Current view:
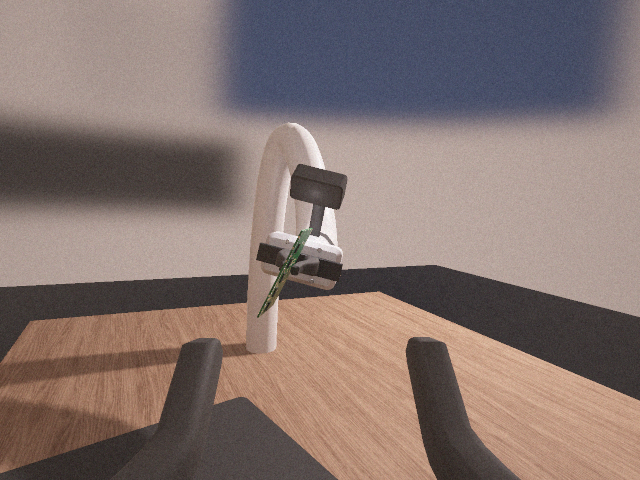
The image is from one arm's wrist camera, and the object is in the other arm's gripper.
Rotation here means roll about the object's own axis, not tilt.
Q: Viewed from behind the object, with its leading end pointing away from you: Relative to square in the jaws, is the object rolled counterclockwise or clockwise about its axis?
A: counterclockwise
